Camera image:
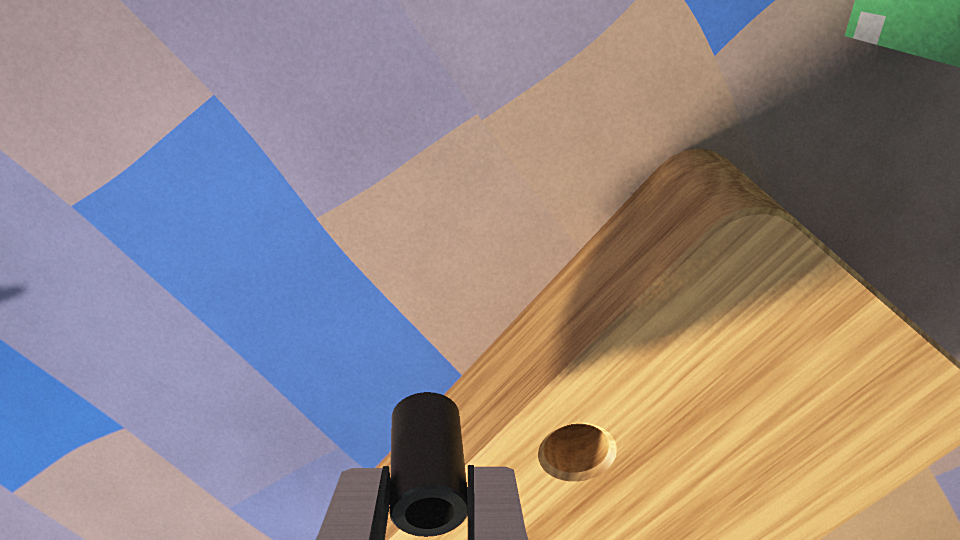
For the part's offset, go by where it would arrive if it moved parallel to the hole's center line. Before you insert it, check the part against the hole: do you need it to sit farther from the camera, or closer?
Farther
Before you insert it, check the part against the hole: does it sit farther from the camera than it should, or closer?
Closer
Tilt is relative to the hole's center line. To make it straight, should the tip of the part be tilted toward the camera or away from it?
The tip should be tilted 5° away from the camera.
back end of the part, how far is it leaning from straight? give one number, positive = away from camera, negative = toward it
+5°
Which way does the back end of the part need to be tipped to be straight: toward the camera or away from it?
The back end needs to be tipped toward the camera.
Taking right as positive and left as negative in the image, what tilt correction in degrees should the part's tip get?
5°
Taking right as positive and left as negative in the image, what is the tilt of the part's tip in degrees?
-5°
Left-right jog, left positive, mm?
-21 mm
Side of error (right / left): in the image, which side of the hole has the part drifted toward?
Left
